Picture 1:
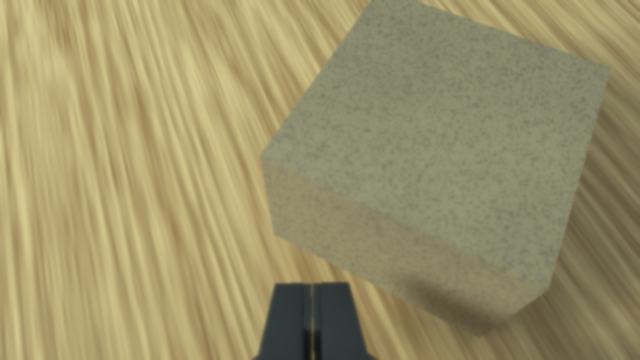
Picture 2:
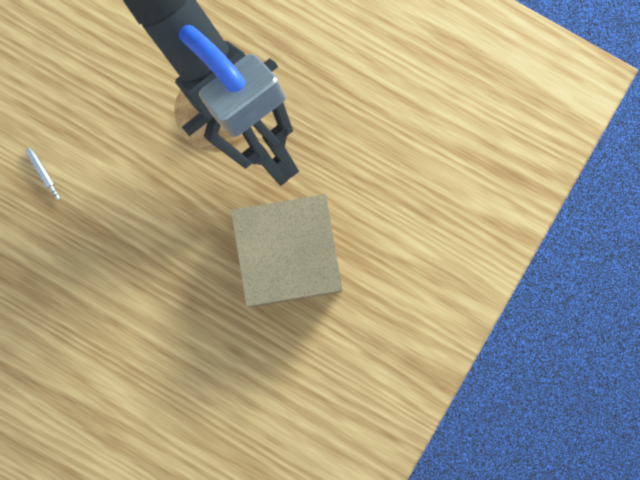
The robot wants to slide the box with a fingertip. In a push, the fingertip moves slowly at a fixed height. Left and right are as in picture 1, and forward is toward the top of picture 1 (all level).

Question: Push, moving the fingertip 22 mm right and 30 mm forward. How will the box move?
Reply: It slides along with almost no turn.
